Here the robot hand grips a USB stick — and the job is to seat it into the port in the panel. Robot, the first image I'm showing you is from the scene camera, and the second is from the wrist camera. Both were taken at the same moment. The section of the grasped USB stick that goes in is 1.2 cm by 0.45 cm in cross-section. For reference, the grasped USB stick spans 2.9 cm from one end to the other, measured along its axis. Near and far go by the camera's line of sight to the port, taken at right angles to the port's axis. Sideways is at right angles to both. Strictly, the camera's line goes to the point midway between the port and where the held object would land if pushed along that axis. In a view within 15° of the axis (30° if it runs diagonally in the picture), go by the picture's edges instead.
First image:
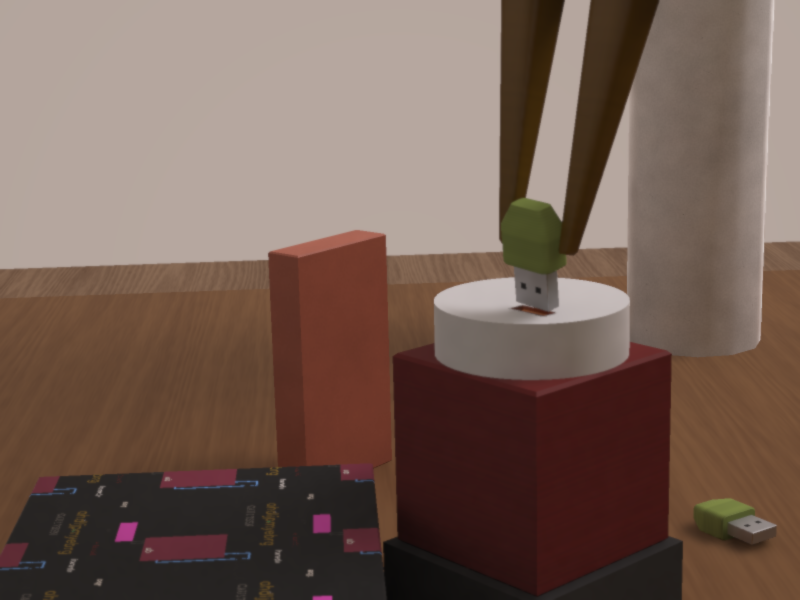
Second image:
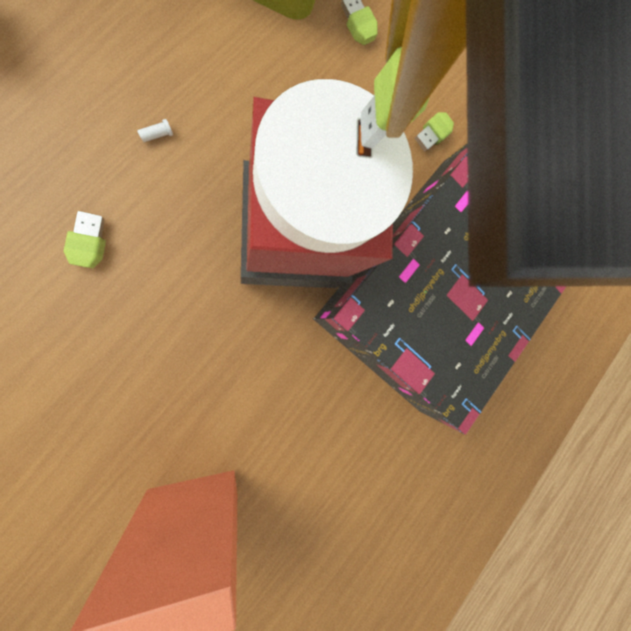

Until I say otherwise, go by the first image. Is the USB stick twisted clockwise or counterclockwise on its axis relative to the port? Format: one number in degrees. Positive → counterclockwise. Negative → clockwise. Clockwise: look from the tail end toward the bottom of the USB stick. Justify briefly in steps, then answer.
Across its bottom, its midline runs from (521, 299) to (554, 309)
Matched to the port, that would run from (521, 299) to (553, 309)
So it's rolled about 1° counterclockwise
=> 1
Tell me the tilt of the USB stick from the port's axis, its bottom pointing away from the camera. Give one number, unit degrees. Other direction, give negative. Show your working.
If it were straight, the USB stick would be seen about 76° from end-on
It's seen about 65° from end-on
Its tail end leans 76 - 65 = 11° towards the camera, so its bottom points away from the camera
=> 11
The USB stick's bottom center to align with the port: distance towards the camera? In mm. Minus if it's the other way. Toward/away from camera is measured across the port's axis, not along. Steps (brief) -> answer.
The first image: bottom at (537, 304), port at (532, 310)
The second image: bottom at (366, 130), port at (364, 138)
Let g be the gap along the axis, d the offset away from the first image's camera, and s the offset to the right in the first image
s ≈ 1.3 mm
In the first image it looks 1.7 mm out along the axis: 0.97 g + 0.25 d = 1.7
In the second image it looks 2.1 mm out along the axis: 0.58 g - 0.79 d + 0.2 s = 2.1
Solving: g = 2.0 mm, d = -0.9 mm
=> -0.9
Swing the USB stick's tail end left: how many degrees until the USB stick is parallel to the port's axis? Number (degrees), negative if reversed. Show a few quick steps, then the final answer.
Bottom at (537, 304)
20 mm back along its center line: (533, 236)
If it were straight, that would be at (537, 232)
The difference has a component of 4.3 px left
At about 3.73 px/mm, that's 4.3 / 3.73 = 1.2 mm
Its tail end leans asin(1.2 / 20) = 3° that way, so its bottom points right
=> -3
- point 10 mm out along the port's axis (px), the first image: (532, 275)
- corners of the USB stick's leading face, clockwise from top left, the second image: (360, 112), (371, 115), (372, 148), (361, 146)
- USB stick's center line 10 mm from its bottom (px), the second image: (383, 111)
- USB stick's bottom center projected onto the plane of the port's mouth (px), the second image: (364, 133)
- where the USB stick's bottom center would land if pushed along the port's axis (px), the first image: (537, 311)
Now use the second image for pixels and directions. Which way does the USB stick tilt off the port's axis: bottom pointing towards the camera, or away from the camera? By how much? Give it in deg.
towards, 9°
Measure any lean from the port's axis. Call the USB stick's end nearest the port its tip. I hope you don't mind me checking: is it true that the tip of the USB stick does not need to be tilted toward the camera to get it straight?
Yes
